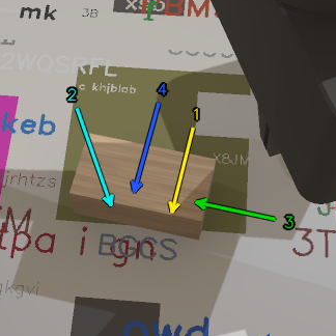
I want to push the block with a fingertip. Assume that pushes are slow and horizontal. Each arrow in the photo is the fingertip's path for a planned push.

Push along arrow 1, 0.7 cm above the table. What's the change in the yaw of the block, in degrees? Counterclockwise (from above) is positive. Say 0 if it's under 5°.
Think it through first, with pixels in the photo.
The push goes from [192, 128] to [172, 211].
In the photo, it goes mostly down.
The center of mass is at [143, 186].
The push's line passes right of the center of mass.
Pushing down, right of the center of mass, turns it clockwise.
Answer: -47
